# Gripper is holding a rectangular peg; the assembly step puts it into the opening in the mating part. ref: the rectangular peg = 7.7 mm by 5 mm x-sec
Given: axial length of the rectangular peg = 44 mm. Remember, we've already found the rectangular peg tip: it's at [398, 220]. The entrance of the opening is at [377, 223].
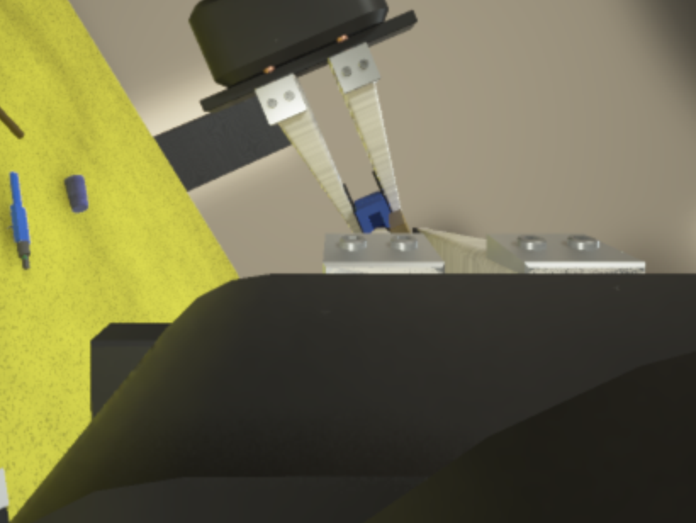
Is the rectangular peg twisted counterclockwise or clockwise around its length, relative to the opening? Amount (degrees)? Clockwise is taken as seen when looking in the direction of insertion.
Counterclockwise, 2 deg
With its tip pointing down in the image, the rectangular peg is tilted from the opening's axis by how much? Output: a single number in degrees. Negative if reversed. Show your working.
Tip at [398, 220]
30 mm back along its center line: [401, 231]
If it were straight, that would be at [410, 239]
The difference has a component of 8.1 px up in the image
At about 3.0 px/mm, that's 8.1 / 3.0 = 2.7 mm
Its rear end leans asin(2.7 / 30) = 5° that way, so its tip points down in the image
Final answer: 5
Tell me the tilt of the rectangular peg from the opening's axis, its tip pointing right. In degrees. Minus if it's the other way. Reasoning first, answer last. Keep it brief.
Tip at [398, 220]
30 mm back along its center line: [401, 231]
If it were straight, that would be at [410, 239]
The difference has a component of 9.4 px left
At about 3.01 px/mm, that's 9.4 / 3.01 = 3.1 mm
Its rear end leans asin(3.1 / 30) = 6° that way, so its tip points right
Final answer: 6
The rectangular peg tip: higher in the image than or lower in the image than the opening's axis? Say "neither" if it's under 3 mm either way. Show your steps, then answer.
Tip at [398, 220], opening at [377, 223]
Gap along the axis ≈ 12.2 mm
Pushed straight in, it lands at [394, 213]
Its miss has a component of 9.1 px up in the image
Scale that way ≈ 2.34 px/mm
Offset = 9.1 / 2.34 = 3.9 mm
Final answer: Higher
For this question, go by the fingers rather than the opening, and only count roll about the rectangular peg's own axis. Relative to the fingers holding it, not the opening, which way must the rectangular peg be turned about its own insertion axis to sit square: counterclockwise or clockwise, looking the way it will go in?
Clockwise
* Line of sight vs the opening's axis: 13 deg
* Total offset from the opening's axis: 8.3 mm
